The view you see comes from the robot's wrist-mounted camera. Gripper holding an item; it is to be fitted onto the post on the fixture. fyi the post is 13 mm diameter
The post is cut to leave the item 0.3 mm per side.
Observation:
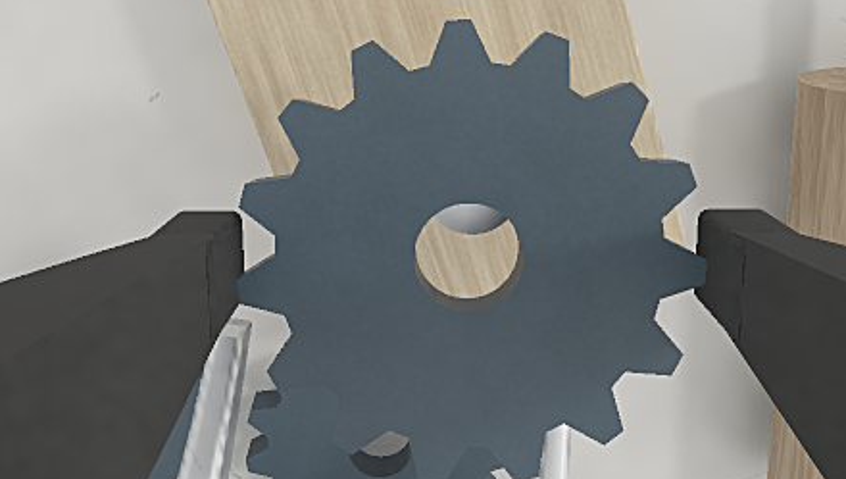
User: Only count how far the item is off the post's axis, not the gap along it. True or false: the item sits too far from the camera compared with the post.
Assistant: True
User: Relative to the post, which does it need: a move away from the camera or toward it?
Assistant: toward
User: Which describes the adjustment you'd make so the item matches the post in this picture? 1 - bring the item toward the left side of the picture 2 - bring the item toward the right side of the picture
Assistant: 2
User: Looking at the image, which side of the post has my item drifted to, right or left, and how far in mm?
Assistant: Left, 3 mm
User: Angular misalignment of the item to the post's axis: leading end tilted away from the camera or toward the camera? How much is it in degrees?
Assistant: Away, 12°
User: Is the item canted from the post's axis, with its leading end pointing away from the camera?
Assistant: Yes
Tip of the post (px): [473, 189]
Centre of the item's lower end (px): [466, 247]
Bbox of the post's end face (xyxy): [425, 143, 520, 234]
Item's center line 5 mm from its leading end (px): [468, 254]
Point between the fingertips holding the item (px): [468, 254]
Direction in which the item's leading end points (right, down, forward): [0.03, -0.09, 1.00]
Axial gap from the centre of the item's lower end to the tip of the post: 6 mm
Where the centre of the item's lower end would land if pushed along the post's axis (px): [463, 232]
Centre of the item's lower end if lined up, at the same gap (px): [476, 203]
